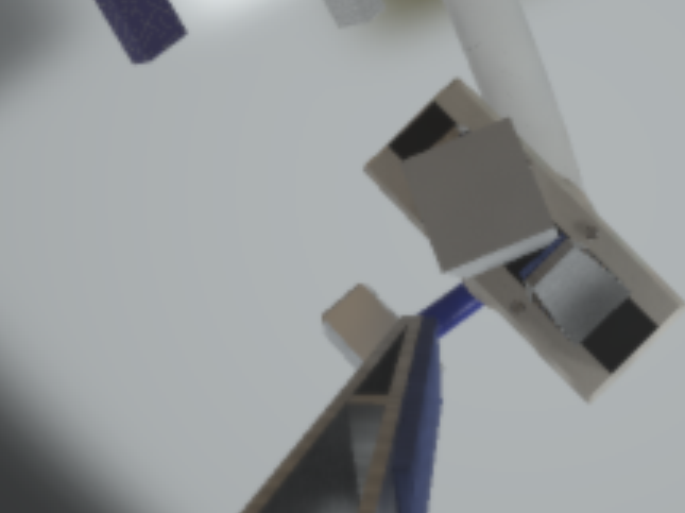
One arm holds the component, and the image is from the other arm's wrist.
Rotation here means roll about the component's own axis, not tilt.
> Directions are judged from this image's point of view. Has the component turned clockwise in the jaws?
Yes
